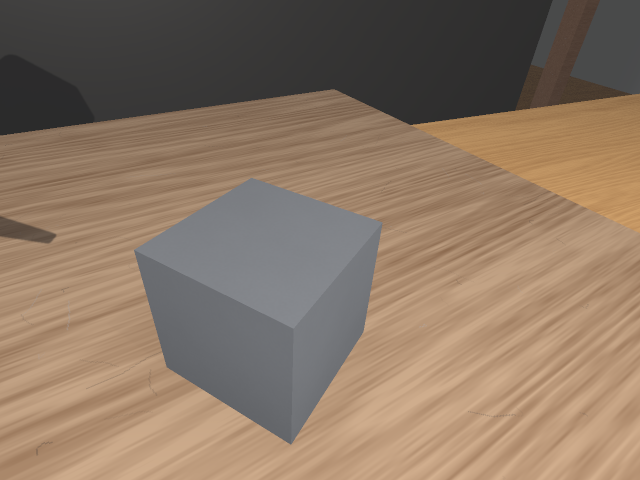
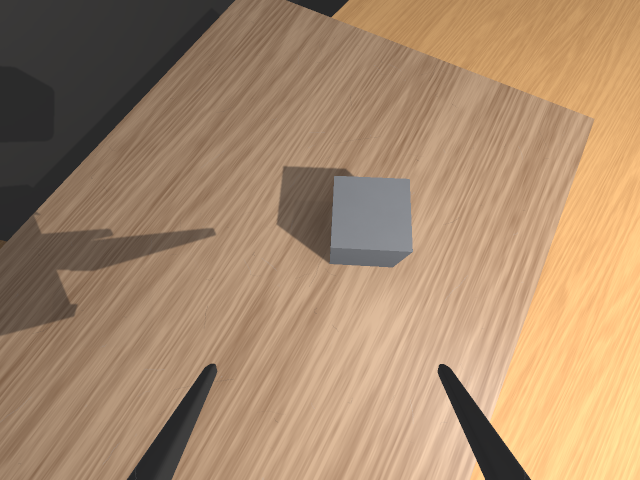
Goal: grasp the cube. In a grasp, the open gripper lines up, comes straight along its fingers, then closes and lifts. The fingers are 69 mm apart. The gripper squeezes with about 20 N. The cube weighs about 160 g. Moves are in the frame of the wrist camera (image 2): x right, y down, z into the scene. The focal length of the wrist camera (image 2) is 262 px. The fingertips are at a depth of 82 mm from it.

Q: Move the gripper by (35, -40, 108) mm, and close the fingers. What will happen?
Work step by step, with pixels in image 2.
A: Open fingertips: (323, 240) and (419, 239)
Their height above the table: 48 mm
Way in: clear.
The fingers overlap it by 12 mm from their tips.
Width at the pads: 55 mm
Once gripped, the pads press on it head-on.
Weight: about 160 g
Center of mass: (365, 225)
The pads can hold that.
Answer: It's held firmly, and lifts cleanly.

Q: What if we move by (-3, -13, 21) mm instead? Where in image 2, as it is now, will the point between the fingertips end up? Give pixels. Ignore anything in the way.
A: (318, 309)

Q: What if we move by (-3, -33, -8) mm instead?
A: (316, 264)
